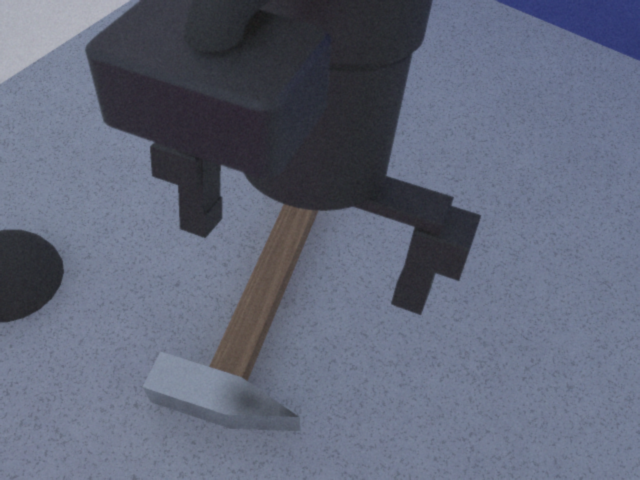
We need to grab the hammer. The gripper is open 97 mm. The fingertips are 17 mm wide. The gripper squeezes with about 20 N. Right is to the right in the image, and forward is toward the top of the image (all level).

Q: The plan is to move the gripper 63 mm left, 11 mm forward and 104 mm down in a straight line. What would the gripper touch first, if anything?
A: Nothing
